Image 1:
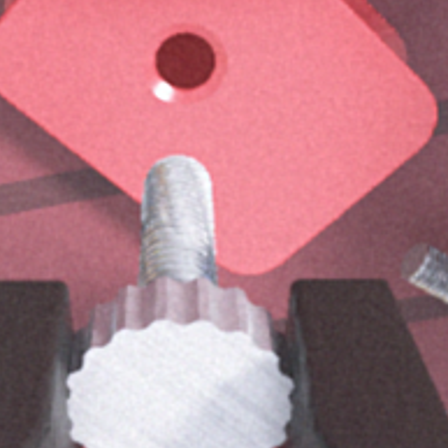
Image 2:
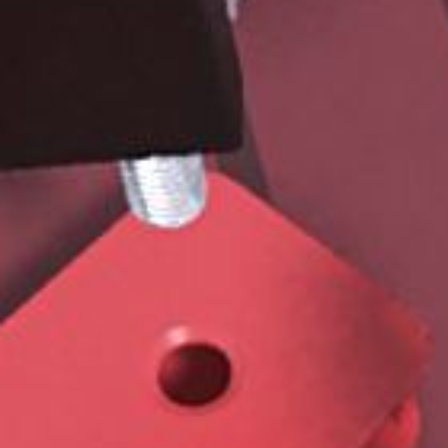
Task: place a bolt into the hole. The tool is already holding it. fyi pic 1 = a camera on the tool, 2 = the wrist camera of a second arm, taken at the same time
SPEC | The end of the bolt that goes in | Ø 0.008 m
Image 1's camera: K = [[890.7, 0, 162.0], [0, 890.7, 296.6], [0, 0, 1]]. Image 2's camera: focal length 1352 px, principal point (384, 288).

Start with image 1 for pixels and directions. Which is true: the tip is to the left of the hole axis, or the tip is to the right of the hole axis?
left
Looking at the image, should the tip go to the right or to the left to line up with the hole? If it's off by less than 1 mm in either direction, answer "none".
right
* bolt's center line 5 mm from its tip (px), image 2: (162, 167)
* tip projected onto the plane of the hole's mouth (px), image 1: (176, 64)
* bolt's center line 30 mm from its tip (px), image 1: (178, 352)
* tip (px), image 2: (167, 196)
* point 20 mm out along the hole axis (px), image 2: (180, 285)
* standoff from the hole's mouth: 35 mm
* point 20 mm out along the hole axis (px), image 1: (186, 125)
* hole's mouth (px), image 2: (194, 370)
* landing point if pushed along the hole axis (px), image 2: (193, 360)
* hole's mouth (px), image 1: (185, 64)
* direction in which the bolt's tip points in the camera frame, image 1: [0.01, -0.60, 0.80]
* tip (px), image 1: (176, 184)
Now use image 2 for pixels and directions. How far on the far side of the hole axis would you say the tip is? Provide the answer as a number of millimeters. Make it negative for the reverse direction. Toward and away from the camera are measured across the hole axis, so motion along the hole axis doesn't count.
1
